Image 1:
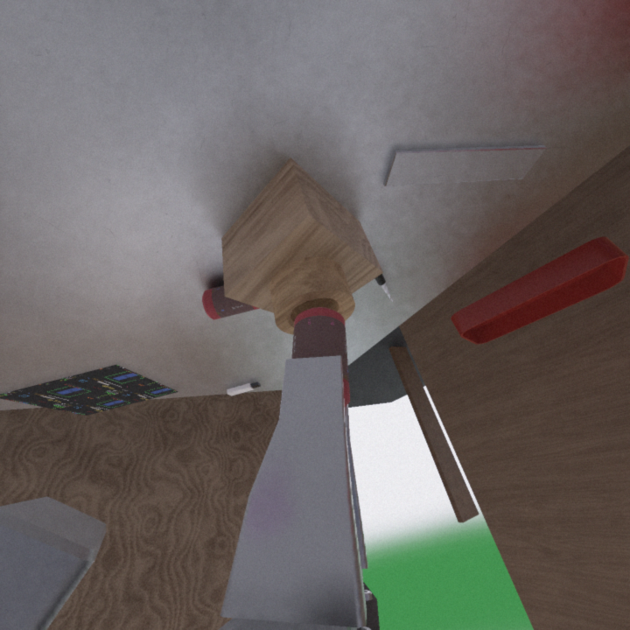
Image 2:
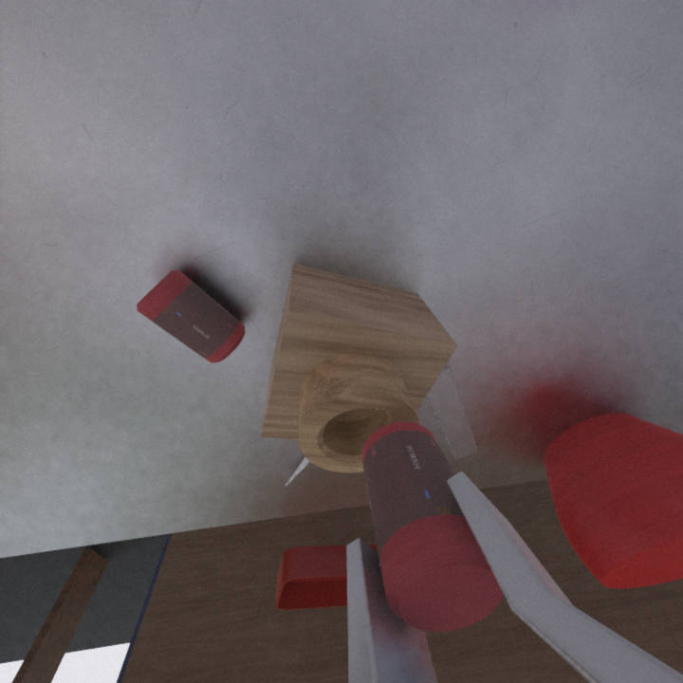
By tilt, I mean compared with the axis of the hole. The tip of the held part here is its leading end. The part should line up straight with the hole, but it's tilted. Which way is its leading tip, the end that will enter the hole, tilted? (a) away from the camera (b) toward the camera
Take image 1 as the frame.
a

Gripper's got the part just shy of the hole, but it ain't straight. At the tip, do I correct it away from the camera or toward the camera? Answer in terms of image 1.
Toward

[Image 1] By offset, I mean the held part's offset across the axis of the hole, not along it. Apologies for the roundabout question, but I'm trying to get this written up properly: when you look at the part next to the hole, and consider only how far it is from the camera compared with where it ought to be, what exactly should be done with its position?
Move it farther from the camera

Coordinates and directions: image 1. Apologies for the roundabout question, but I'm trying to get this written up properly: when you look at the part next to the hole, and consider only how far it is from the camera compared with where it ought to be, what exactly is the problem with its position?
It's too close to the camera

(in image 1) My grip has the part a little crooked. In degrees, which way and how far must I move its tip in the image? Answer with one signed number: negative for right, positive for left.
12°
